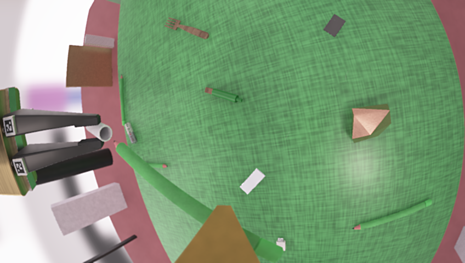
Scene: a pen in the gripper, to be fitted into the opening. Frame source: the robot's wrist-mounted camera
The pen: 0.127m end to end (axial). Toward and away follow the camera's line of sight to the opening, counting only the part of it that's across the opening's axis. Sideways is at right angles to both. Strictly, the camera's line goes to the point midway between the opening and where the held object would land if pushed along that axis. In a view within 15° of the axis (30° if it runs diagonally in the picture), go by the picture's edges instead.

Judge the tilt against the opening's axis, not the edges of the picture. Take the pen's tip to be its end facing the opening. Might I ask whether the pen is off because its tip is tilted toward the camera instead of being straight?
Yes
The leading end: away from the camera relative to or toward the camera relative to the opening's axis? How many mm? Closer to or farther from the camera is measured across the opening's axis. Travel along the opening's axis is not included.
Toward, 2.1 mm
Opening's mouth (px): (105, 133)
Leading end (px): (114, 140)
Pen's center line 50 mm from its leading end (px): (153, 177)
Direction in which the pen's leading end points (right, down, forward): [-0.85, -0.38, 0.35]
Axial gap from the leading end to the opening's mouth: 26.3 mm
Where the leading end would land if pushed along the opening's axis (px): (102, 134)
